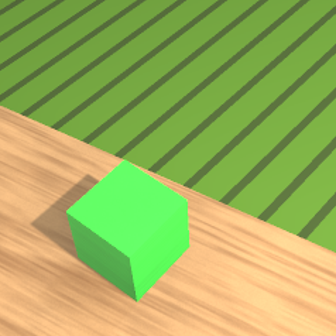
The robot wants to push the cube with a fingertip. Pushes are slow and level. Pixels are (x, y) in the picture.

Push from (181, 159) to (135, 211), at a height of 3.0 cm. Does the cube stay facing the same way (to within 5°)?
Yes
